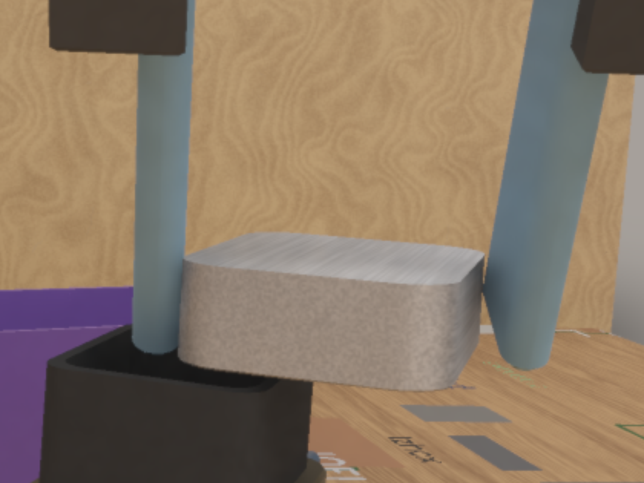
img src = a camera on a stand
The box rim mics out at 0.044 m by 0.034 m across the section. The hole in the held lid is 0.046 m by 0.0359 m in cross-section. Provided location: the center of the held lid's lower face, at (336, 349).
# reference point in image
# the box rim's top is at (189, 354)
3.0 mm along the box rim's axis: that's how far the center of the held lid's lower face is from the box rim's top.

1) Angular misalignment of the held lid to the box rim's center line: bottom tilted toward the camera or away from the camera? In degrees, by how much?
0°
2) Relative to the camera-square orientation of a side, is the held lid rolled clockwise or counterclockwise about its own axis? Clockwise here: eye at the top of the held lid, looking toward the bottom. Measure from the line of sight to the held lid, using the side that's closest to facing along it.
clockwise
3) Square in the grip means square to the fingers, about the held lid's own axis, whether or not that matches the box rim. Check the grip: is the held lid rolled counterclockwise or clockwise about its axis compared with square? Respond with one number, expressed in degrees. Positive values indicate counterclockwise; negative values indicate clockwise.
-17
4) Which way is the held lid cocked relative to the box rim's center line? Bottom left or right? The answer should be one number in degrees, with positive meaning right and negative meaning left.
1
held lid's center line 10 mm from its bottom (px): (340, 285)
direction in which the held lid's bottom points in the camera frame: [-0.05, 1.00, 0.07]
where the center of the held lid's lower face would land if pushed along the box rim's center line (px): (335, 368)
